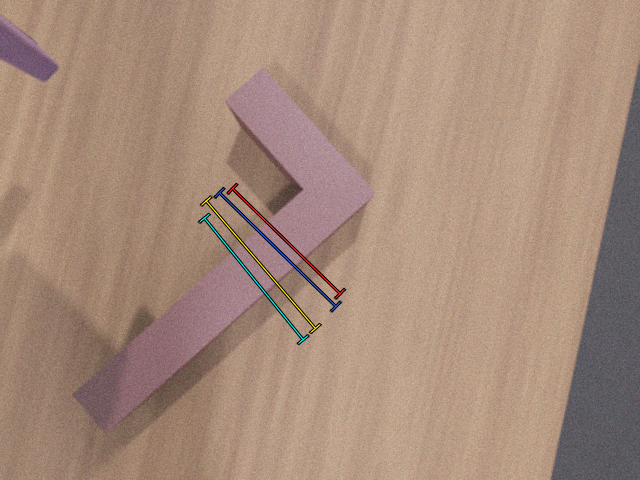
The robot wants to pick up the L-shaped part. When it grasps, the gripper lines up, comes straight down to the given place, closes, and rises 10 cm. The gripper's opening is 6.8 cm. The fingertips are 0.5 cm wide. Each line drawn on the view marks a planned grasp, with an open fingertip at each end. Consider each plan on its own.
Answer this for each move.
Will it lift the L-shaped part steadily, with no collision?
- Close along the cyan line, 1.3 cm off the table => Yes
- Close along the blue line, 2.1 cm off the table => Yes
